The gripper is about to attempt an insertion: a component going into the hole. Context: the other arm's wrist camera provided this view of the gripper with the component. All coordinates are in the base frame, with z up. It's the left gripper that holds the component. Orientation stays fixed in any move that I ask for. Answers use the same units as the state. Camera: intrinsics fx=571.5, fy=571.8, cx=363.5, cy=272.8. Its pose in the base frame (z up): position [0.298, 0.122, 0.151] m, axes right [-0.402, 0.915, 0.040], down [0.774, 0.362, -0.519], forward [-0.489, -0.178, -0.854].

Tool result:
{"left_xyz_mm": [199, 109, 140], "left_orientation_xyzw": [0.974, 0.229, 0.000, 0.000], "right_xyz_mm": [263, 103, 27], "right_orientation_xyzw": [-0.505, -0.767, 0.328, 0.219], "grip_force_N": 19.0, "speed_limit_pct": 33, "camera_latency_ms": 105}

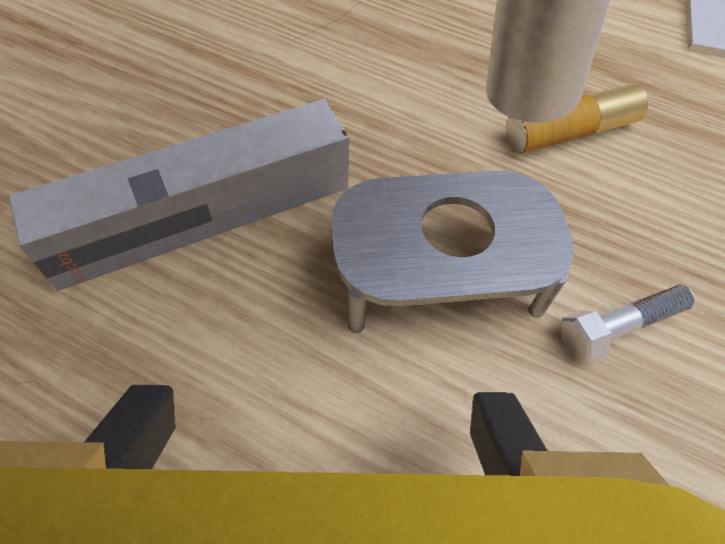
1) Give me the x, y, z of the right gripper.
[263, 103, 27]

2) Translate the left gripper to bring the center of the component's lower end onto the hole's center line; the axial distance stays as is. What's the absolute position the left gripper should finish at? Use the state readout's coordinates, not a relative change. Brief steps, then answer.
Now at [199, 109, 140]
Move by [3, -6, 0]
x: 199 + 3 = 202
y: 109 - 6 = 103
z: 140 + 0 = 140
Final answer: [202, 103, 140]
